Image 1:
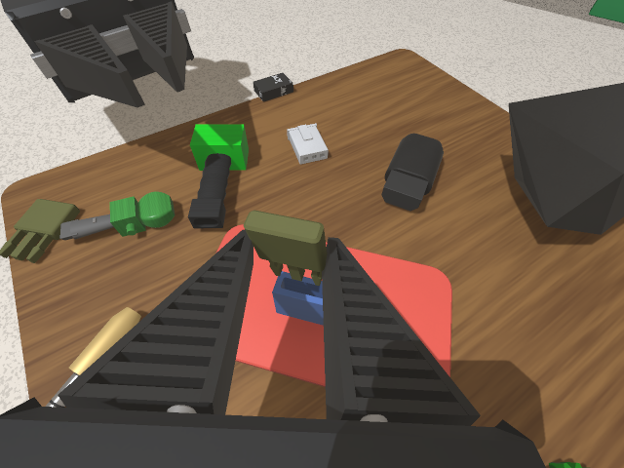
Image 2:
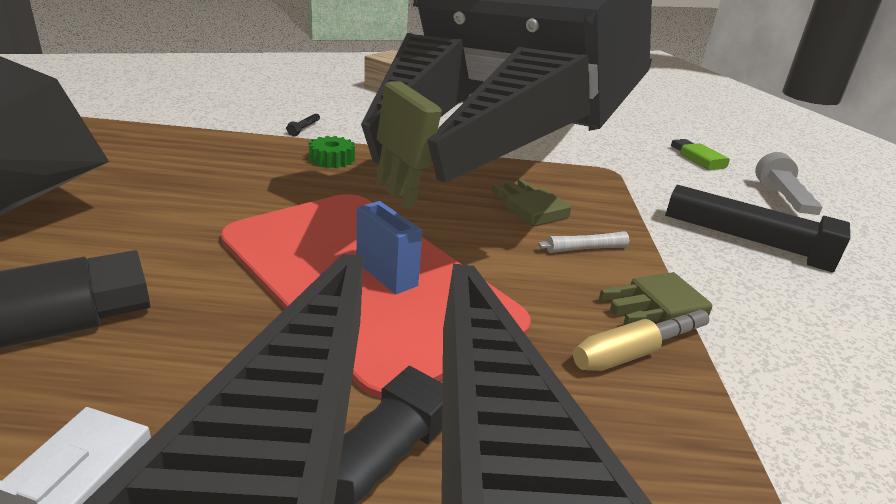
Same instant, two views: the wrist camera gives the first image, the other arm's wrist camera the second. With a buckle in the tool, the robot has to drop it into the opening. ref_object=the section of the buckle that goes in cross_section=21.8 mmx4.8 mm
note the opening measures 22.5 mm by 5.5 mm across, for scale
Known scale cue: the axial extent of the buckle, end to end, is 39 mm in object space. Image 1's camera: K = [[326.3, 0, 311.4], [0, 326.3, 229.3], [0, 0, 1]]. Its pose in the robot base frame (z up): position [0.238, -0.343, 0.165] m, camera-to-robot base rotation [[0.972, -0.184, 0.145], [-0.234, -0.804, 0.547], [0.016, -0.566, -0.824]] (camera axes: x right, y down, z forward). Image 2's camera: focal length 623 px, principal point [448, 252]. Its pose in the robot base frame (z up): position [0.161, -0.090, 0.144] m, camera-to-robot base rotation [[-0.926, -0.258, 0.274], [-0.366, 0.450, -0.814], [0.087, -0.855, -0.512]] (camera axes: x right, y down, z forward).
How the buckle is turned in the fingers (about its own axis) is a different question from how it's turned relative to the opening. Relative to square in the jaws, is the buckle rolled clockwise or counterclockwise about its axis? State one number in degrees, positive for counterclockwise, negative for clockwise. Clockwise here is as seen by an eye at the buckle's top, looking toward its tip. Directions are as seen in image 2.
-14
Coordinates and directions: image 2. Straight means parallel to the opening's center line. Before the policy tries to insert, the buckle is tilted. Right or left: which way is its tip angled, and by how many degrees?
Left, 7 degrees
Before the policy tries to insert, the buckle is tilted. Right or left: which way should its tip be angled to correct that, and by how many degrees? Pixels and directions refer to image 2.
Right, 7 degrees
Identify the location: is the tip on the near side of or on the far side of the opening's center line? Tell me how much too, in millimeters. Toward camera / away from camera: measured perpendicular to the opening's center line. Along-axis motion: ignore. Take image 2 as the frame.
Near side, 3 mm
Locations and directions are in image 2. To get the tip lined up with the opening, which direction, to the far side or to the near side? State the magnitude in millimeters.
Far side, 3 mm
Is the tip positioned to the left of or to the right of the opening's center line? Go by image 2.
Right
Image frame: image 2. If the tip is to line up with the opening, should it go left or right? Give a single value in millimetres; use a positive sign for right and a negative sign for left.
-2
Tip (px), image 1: [298, 275]
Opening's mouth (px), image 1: [306, 288]
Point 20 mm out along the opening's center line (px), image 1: [306, 267]
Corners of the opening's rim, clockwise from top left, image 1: [283, 276], [332, 289], [329, 300], [280, 287]
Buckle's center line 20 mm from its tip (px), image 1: [291, 252]
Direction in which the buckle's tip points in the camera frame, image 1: [0.10, 0.53, 0.84]
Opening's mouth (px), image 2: [388, 217]
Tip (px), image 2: [395, 194]
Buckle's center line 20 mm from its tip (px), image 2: [403, 145]
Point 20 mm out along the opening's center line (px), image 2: [391, 170]
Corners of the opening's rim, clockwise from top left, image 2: [366, 207], [378, 204], [412, 227], [400, 231]
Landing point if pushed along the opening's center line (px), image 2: [393, 220]
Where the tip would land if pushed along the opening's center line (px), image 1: [299, 286]
